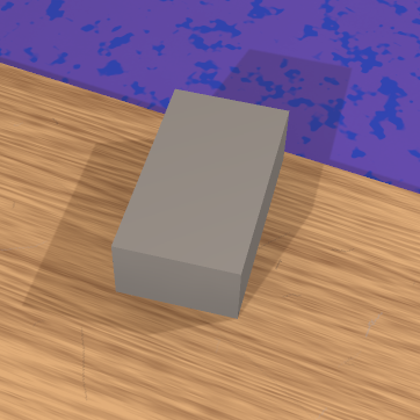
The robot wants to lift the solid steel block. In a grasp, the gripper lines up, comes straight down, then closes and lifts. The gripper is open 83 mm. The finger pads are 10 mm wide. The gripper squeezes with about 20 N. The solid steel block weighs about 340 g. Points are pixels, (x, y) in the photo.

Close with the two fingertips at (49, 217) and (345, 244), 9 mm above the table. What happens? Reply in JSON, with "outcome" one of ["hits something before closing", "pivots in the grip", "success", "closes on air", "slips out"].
{"outcome": "success"}
